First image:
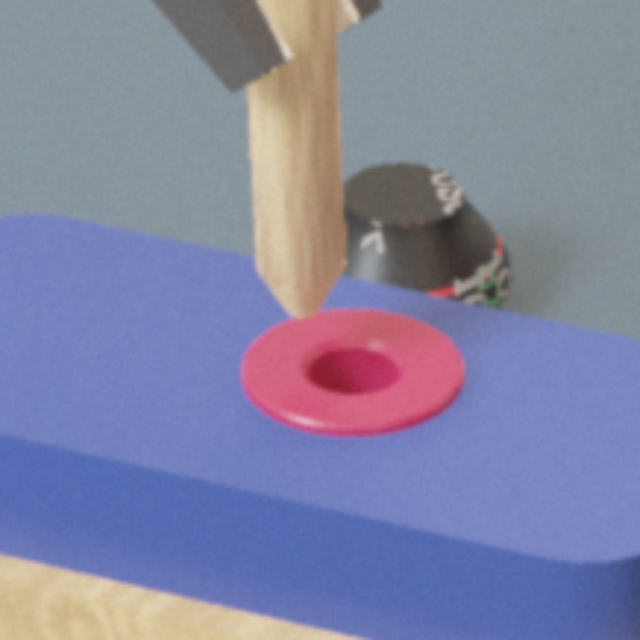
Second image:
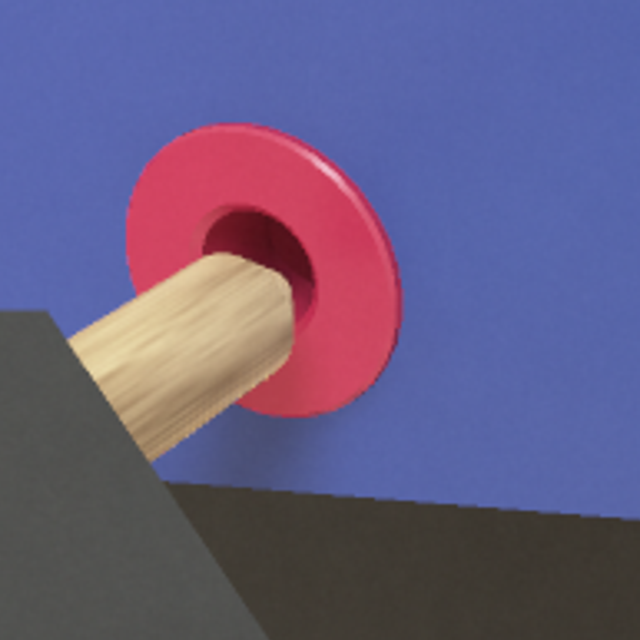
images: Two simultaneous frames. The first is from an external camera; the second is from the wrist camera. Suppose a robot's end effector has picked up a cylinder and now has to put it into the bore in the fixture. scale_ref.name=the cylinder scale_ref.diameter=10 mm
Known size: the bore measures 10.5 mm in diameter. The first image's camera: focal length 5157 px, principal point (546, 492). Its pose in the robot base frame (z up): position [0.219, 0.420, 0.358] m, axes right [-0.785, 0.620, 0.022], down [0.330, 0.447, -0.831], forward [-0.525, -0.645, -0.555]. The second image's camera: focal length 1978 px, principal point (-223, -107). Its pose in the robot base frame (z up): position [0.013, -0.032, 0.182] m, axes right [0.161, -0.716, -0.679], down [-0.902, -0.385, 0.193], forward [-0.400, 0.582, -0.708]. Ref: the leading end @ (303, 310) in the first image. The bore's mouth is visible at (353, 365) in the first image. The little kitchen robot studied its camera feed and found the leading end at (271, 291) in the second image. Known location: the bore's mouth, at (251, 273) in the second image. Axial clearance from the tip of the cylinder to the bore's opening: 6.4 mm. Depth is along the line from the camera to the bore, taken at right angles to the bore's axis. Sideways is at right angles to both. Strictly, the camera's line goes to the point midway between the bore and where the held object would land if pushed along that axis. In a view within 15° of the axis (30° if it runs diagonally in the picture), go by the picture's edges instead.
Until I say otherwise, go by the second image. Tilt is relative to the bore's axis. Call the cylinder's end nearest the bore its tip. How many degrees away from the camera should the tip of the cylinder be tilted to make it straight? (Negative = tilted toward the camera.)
-2°
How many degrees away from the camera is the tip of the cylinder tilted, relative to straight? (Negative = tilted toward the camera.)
2°
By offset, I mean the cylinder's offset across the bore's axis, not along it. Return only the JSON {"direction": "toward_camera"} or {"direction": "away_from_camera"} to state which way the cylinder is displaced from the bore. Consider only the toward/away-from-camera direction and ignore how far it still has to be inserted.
{"direction": "toward_camera"}
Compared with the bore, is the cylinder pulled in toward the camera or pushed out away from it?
Pulled in
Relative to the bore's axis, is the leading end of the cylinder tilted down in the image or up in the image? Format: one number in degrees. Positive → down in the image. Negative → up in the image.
0
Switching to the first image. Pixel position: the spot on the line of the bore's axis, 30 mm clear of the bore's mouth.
(353, 134)
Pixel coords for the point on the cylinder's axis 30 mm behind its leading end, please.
(292, 76)
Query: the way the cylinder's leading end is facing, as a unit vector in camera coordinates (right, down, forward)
[0.01, 0.83, 0.56]
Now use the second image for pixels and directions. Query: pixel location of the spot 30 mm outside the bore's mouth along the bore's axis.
(40, 410)
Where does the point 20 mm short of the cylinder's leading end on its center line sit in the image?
(136, 381)
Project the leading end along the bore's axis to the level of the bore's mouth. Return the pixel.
(311, 265)
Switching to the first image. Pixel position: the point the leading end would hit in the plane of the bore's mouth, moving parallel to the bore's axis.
(303, 358)
